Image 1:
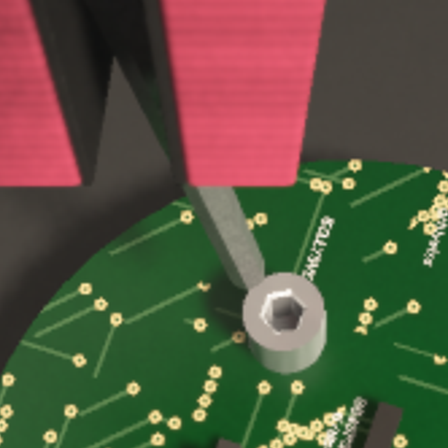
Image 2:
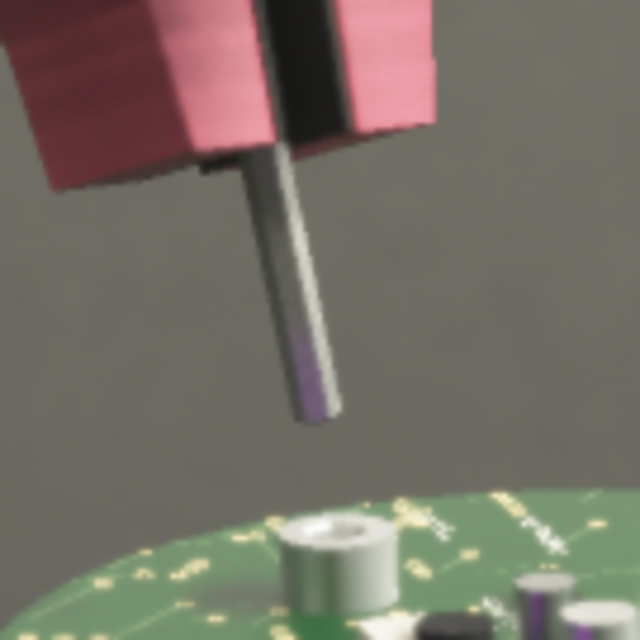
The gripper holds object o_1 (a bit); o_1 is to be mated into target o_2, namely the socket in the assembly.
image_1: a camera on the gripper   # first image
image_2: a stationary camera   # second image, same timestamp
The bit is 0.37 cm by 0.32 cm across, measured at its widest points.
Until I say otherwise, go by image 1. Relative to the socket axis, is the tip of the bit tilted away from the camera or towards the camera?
Towards
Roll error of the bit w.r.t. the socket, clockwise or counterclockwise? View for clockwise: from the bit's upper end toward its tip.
Counterclockwise
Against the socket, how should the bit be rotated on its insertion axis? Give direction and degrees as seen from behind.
Clockwise 19°
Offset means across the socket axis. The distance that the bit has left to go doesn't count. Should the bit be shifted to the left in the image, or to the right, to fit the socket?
It should be shifted to the right.
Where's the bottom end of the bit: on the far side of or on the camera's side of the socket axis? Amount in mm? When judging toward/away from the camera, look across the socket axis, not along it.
1.2 mm to the camera's side
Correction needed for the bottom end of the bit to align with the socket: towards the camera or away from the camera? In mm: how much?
1.2 mm away
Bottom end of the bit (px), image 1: [249, 275]
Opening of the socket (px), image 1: [283, 311]
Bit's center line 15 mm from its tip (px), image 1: [195, 160]
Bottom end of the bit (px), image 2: [318, 417]
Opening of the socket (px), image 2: [336, 530]
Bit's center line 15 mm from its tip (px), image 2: [279, 232]
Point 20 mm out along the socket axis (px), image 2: [330, 279]
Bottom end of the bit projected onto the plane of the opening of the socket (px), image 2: [321, 541]
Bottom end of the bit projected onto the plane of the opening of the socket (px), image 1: [260, 326]
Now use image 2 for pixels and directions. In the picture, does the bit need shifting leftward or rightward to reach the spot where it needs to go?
It needs shifting rightward.
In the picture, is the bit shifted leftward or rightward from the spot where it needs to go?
It's shifted leftward.
